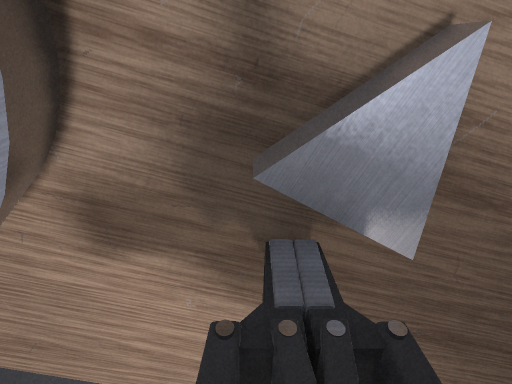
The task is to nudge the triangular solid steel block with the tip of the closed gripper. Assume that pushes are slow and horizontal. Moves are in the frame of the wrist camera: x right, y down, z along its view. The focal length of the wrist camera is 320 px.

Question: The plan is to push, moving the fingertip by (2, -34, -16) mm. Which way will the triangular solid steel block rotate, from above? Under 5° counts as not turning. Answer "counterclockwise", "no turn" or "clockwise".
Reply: clockwise

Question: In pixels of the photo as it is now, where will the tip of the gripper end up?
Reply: (301, 158)

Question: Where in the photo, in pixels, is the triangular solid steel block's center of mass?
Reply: (370, 156)
